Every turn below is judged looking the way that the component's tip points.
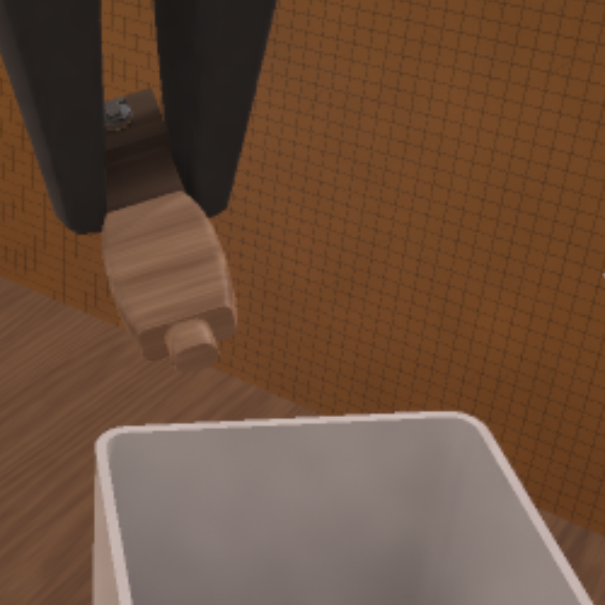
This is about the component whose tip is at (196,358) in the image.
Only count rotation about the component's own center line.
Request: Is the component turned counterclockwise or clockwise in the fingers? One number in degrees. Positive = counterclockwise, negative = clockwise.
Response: -16
